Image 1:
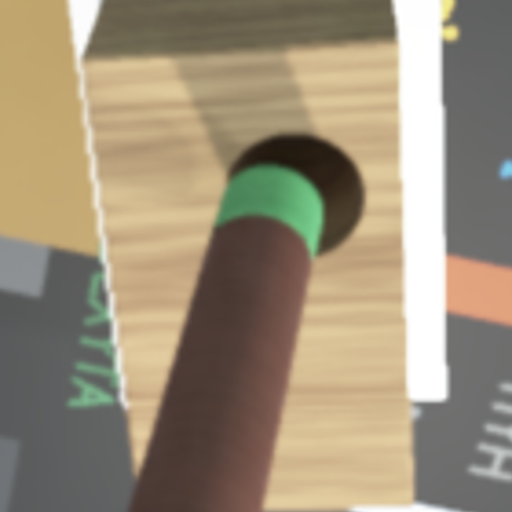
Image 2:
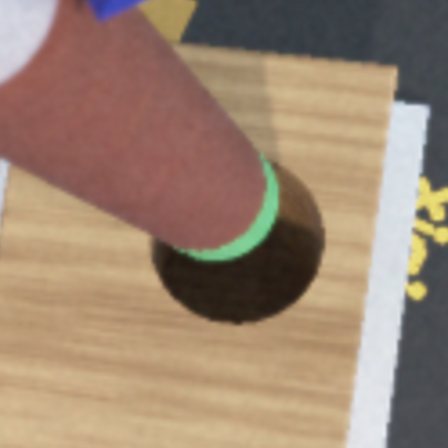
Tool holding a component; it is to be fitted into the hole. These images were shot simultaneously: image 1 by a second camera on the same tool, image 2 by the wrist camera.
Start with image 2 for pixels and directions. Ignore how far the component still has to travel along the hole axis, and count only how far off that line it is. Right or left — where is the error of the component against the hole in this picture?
Left
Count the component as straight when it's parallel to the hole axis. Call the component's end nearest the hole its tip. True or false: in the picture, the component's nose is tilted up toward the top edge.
True
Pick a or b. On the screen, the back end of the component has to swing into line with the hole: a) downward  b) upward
b
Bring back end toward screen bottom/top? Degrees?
Toward screen top, 5.7°
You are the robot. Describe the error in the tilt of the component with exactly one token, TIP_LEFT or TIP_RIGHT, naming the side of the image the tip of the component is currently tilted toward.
TIP_RIGHT
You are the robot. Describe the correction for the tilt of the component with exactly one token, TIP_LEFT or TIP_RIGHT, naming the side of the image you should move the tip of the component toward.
TIP_LEFT
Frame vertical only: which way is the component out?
Toward the top
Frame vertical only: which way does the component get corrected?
Toward the bottom
